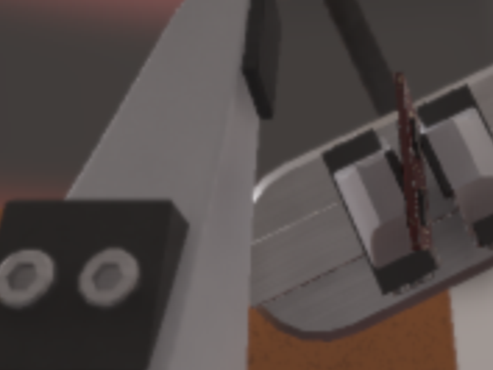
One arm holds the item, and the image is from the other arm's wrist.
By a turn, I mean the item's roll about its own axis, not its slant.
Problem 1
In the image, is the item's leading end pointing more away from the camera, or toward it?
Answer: toward
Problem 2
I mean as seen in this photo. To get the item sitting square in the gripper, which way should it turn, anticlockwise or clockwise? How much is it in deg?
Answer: anticlockwise, 19 deg
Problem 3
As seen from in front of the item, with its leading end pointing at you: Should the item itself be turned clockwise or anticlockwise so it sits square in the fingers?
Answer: anticlockwise
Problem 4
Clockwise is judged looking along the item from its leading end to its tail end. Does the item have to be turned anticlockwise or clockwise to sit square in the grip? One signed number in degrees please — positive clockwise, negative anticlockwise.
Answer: -19
